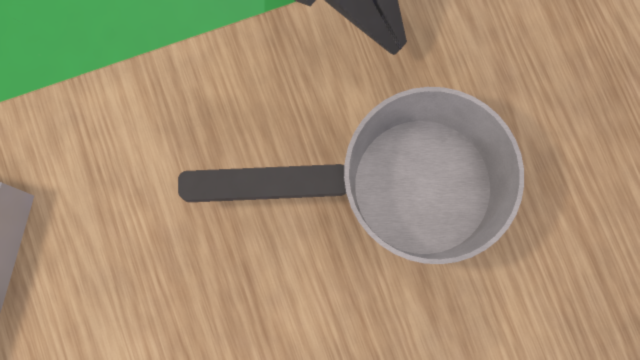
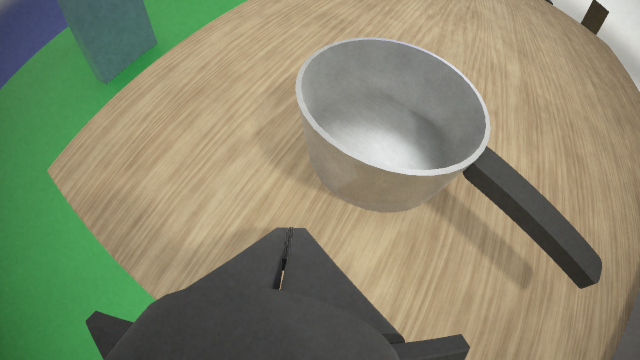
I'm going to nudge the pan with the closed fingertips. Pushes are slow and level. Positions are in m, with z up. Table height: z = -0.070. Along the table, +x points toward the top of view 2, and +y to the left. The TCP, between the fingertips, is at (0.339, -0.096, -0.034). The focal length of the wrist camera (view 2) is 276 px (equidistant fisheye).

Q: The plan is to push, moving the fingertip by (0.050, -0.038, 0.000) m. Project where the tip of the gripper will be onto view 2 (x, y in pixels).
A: (356, 156)

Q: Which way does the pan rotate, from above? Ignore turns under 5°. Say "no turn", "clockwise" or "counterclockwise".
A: no turn

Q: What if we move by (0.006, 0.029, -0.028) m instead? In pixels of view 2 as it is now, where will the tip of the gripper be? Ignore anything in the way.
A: (249, 236)

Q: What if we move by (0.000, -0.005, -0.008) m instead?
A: (301, 237)

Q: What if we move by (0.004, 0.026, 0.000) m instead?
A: (243, 222)

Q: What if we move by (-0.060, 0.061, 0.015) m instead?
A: (154, 331)

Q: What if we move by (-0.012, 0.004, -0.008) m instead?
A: (284, 258)

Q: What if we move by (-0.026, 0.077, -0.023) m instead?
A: (169, 277)

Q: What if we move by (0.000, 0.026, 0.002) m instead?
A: (243, 228)

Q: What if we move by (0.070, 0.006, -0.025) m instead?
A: (290, 153)
